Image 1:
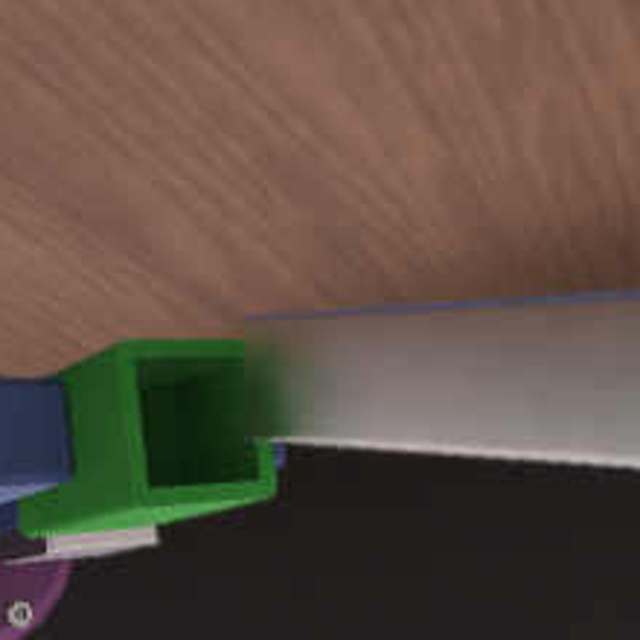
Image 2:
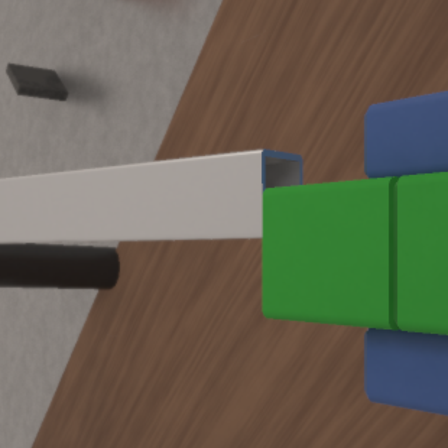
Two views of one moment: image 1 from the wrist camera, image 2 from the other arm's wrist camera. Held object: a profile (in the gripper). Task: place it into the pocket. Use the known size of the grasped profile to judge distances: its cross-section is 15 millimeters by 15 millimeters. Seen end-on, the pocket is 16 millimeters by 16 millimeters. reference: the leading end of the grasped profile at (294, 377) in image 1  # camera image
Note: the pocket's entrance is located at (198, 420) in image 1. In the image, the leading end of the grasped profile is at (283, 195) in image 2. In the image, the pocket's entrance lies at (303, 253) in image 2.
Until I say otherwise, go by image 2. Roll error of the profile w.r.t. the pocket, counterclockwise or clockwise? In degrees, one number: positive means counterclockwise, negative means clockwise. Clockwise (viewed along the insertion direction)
-1
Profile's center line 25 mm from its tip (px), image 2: (166, 202)
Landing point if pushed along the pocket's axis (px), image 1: (264, 388)
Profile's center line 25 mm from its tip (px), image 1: (421, 378)
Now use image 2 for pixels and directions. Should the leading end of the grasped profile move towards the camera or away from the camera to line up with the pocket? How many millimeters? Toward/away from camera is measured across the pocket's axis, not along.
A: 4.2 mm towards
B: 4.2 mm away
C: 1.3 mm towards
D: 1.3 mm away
A
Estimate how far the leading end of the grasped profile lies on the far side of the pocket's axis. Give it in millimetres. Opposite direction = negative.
4.2
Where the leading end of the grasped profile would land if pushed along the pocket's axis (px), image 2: (317, 192)
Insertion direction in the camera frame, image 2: [0.58, 0.00, -0.82]
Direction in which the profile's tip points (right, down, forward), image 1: [-0.55, -0.03, 0.83]
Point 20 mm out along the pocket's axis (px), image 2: (213, 253)
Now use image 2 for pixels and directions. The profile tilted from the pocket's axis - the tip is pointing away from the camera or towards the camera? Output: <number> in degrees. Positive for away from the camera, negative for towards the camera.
11
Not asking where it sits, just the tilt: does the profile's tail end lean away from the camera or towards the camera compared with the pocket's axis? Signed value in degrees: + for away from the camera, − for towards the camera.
-11
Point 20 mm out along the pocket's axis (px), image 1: (285, 389)
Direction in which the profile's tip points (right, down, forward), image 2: [0.73, 0.00, -0.69]
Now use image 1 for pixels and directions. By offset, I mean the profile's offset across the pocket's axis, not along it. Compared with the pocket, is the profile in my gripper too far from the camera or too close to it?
It's too far from the camera.
